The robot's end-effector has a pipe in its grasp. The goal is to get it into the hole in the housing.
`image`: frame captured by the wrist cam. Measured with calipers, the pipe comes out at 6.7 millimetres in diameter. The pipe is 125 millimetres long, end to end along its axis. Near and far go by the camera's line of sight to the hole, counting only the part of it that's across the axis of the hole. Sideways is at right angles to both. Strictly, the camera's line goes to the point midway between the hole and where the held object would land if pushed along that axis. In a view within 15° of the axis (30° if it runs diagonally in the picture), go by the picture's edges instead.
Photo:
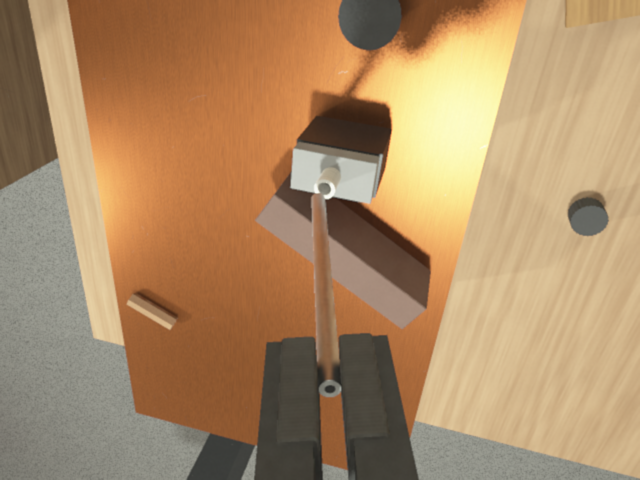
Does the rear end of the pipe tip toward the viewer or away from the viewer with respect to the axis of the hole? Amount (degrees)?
8 degrees toward

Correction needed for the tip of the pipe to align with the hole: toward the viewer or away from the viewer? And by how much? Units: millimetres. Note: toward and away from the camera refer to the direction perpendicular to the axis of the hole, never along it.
1.1 mm toward

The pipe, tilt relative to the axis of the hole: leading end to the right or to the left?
left

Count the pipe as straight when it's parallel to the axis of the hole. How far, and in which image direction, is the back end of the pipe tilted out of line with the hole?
13° to the right

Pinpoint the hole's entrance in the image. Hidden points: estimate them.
(324, 189)

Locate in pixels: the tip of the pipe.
(318, 199)

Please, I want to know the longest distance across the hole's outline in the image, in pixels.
14

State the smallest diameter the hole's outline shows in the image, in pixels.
12

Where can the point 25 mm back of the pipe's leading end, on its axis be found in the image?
(319, 222)

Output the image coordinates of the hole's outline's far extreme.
(321, 194)

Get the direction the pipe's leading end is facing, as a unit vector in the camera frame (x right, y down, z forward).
[-0.03, -0.49, 0.87]

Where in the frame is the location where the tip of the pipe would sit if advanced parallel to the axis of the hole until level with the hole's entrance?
(323, 190)

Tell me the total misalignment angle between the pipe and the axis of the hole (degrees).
16
